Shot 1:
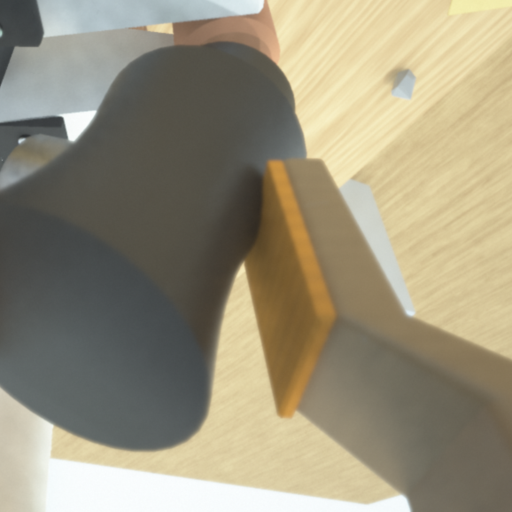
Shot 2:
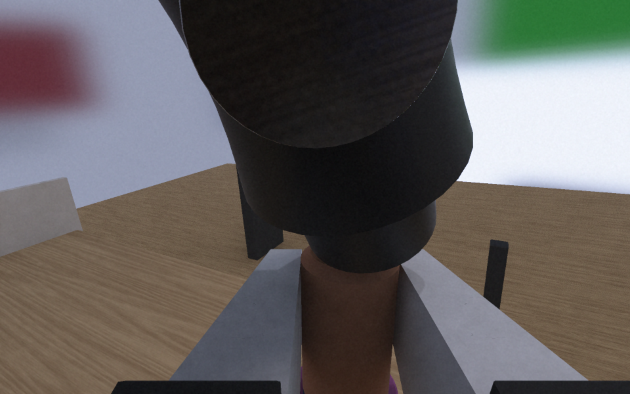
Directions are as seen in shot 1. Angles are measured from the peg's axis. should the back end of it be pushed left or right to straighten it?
right

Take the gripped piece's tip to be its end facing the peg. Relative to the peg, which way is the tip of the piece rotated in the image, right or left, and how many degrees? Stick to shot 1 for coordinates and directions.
Right, 21 degrees

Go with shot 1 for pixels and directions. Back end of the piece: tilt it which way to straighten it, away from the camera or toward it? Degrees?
Away from the camera, 23°

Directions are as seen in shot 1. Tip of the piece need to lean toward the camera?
Yes

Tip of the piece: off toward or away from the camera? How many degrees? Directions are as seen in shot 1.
Away, 23°

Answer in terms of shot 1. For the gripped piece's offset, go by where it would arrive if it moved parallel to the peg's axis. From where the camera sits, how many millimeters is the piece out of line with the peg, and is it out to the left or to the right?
1 mm, to the left

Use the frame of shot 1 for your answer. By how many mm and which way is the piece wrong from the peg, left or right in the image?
1 mm left

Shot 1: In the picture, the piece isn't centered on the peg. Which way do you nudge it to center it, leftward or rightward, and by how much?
Rightward, 1 mm

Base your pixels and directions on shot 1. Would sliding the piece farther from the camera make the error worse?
Yes

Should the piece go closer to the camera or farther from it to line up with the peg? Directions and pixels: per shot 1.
Closer

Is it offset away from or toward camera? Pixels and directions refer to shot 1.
Away
